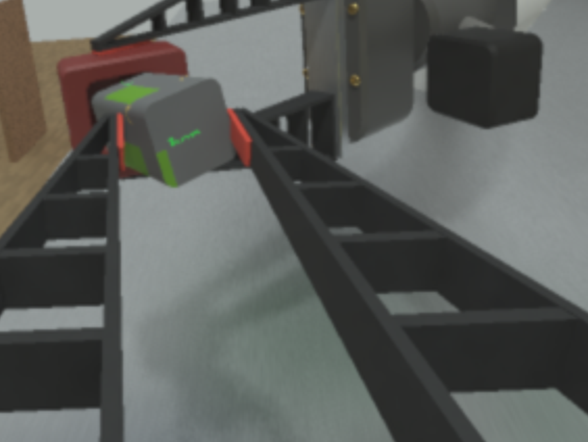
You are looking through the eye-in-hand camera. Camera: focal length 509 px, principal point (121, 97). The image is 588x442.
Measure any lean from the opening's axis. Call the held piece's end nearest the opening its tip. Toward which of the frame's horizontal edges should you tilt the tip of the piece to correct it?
Toward the top edge
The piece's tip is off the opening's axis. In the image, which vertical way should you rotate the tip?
Up
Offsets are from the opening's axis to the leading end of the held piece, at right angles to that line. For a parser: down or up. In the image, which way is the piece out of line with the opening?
up
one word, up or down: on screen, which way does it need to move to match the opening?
down
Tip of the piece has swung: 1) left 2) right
1
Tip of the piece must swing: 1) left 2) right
2
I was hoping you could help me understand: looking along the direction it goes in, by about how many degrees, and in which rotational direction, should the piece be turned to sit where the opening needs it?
8° clockwise
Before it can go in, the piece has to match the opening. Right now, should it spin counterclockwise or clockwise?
clockwise
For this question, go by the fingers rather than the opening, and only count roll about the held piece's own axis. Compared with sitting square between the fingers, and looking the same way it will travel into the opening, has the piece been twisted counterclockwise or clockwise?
counterclockwise
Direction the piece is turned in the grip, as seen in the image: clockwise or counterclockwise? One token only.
counterclockwise
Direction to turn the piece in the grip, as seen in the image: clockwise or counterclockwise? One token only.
clockwise
